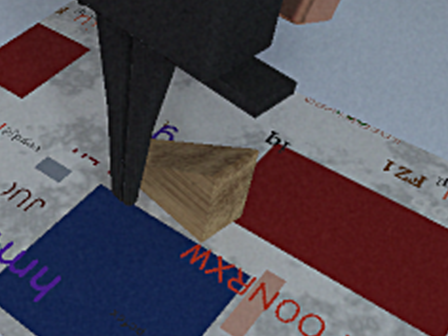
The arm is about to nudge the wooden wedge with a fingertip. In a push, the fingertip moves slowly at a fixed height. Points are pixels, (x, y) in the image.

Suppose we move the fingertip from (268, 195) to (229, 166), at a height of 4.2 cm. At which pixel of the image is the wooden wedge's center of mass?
(191, 179)

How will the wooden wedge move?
It slides along with almost no turn.
